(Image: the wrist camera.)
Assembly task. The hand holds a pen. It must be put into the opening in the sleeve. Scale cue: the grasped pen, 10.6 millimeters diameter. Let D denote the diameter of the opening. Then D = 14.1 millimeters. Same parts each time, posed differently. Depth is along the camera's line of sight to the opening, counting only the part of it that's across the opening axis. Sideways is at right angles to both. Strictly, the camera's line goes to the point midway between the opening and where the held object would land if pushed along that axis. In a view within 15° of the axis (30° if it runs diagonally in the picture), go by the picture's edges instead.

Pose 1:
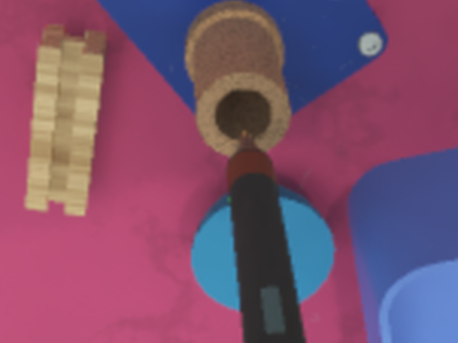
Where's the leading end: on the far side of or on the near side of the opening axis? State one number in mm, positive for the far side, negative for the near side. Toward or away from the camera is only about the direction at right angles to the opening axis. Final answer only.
+1.1
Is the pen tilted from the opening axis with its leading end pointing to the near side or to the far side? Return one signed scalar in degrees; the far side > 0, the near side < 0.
0
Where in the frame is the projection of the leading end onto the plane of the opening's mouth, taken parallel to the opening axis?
(243, 121)

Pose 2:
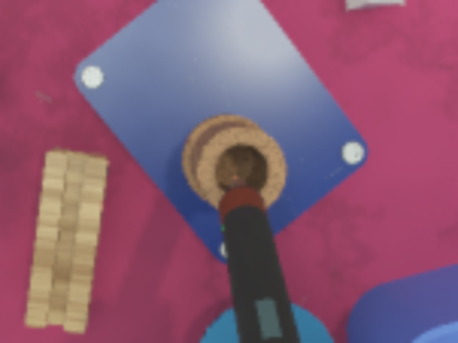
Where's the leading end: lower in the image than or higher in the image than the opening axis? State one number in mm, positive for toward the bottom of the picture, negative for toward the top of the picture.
+0.1
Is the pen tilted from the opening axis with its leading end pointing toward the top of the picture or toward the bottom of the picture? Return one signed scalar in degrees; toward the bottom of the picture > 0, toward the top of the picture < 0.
-18
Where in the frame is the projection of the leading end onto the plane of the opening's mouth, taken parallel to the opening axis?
(230, 172)

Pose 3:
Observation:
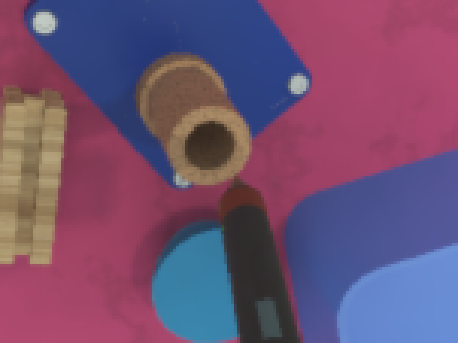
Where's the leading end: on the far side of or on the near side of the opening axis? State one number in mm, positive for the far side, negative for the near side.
-2.7
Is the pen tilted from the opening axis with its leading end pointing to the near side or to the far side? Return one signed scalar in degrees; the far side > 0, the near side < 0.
+6
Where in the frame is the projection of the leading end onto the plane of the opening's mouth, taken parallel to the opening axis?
(210, 136)

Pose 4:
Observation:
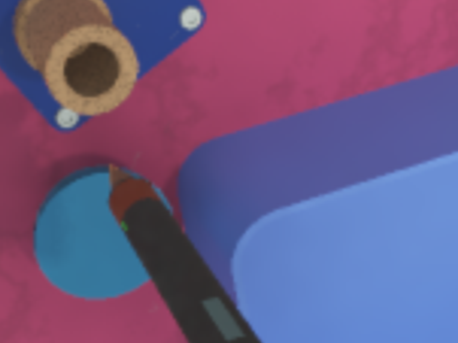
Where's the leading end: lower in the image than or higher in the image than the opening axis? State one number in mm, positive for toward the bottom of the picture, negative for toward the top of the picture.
+15.7
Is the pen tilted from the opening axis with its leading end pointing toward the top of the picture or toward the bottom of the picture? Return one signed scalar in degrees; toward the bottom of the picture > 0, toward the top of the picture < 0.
-2
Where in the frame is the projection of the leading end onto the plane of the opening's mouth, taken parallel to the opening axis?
(90, 131)

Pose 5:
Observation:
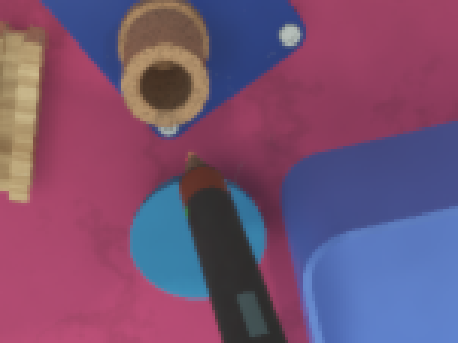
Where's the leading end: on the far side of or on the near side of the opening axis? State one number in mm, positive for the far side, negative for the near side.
+6.5
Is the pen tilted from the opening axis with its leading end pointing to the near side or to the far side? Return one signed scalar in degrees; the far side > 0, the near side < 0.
-3
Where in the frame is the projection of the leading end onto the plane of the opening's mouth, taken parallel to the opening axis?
(186, 109)

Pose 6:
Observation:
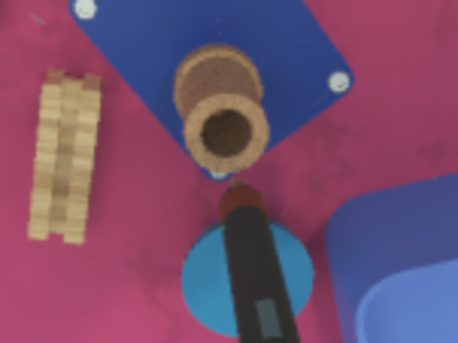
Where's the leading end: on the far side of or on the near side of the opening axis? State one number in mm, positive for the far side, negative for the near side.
0.0
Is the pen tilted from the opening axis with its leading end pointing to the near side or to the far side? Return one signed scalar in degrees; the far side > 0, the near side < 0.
0
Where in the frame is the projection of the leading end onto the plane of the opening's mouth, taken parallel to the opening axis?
(226, 134)

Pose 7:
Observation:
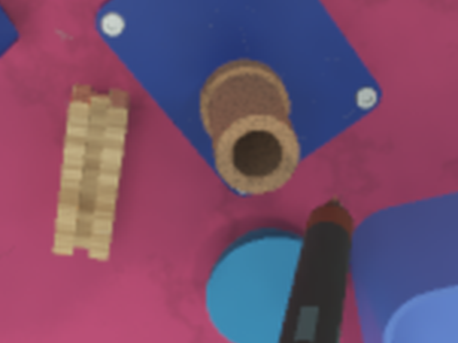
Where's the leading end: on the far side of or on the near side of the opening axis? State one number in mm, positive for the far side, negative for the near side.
+5.5
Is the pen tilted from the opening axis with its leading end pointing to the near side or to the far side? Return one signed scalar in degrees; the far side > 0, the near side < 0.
+9
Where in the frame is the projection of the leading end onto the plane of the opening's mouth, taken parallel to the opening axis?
(317, 154)
